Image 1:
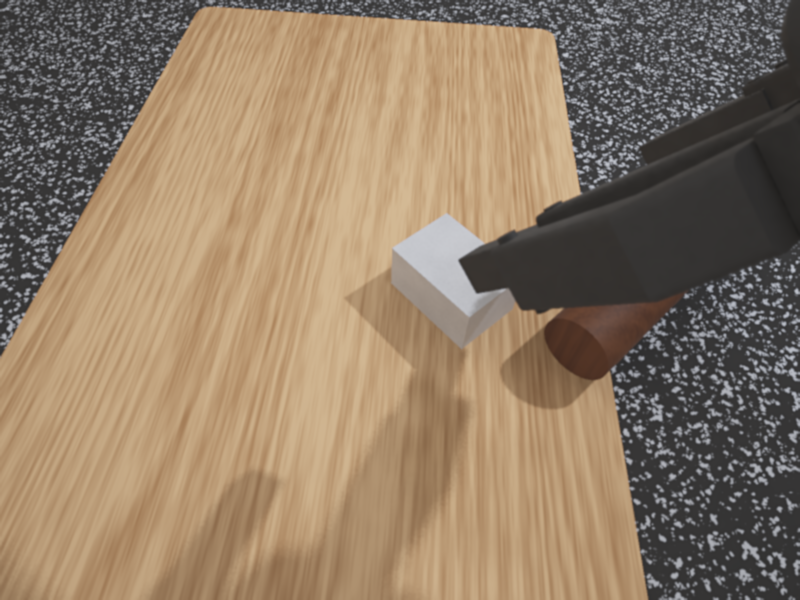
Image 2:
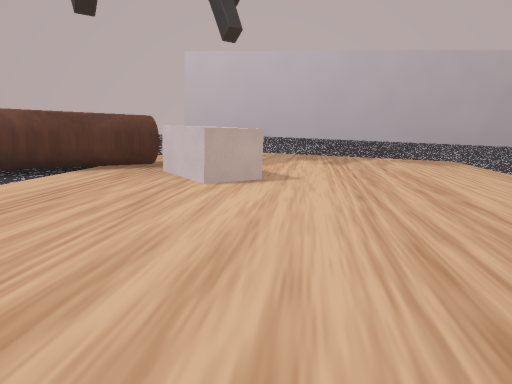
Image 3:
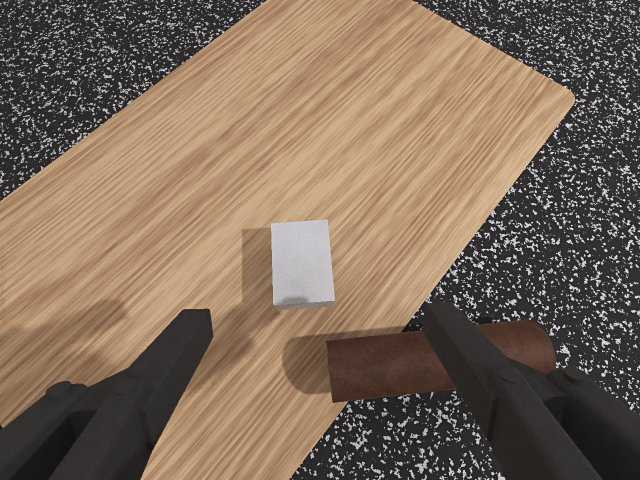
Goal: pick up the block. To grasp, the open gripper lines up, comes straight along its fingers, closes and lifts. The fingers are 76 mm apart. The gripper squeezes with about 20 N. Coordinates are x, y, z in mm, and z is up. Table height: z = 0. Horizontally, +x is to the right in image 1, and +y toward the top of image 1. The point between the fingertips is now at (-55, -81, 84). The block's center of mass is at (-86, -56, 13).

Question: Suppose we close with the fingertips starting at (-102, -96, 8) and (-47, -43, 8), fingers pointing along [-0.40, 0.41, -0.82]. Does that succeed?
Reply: Yes
